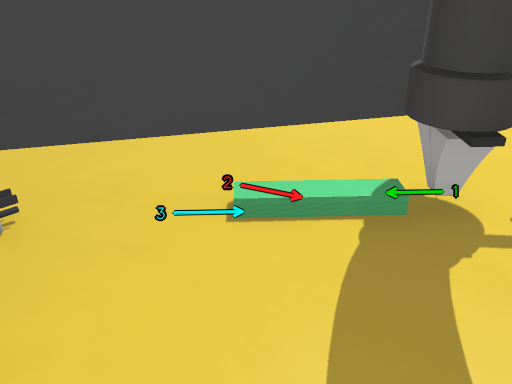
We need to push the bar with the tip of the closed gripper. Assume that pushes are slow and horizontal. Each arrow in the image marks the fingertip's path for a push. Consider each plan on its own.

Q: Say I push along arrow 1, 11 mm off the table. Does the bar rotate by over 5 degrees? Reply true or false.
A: false

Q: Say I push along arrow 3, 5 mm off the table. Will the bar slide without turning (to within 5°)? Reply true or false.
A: true
